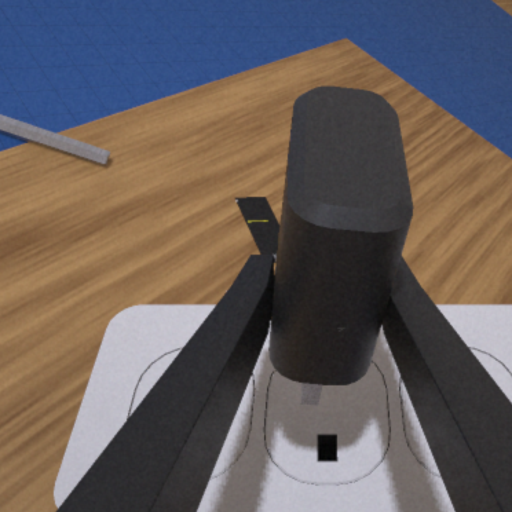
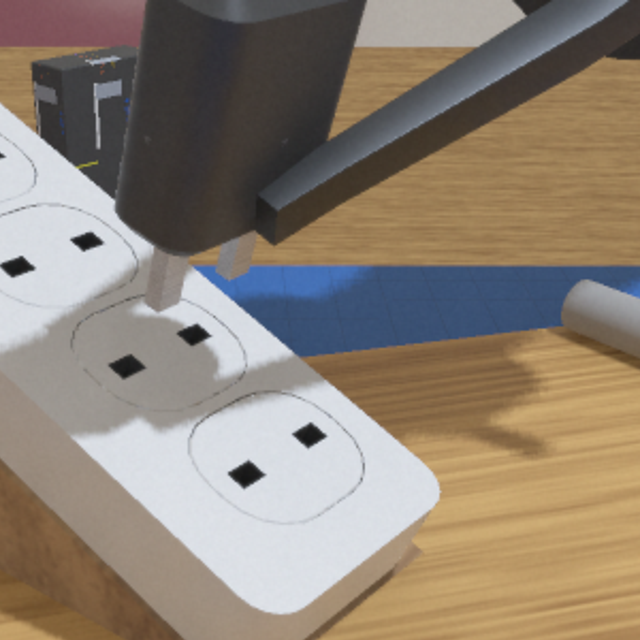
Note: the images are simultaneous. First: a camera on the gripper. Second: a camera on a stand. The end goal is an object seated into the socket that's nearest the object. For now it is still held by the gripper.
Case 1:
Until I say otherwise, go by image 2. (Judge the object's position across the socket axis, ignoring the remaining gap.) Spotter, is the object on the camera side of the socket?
Yes
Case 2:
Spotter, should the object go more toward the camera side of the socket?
No
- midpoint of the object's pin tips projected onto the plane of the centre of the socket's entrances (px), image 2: x=169, y=363
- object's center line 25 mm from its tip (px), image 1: x=323, y=287
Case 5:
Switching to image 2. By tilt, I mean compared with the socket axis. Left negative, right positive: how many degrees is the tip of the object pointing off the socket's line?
7°
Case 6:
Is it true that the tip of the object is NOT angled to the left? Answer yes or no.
yes
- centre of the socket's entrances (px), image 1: x=327, y=408
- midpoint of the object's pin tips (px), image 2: x=197, y=289
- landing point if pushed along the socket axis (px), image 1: x=311, y=403
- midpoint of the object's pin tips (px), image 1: x=310, y=355
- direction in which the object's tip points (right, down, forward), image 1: [-0.13, 0.77, 0.62]
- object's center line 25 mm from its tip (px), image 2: x=221, y=180
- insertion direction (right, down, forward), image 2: [-0.31, 0.64, 0.71]
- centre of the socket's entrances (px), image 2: x=161, y=350
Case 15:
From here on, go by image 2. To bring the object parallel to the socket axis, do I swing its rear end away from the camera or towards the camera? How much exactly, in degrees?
3° towards
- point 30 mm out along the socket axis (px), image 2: x=200, y=242
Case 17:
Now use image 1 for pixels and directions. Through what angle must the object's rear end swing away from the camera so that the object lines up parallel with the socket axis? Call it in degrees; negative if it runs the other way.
-1
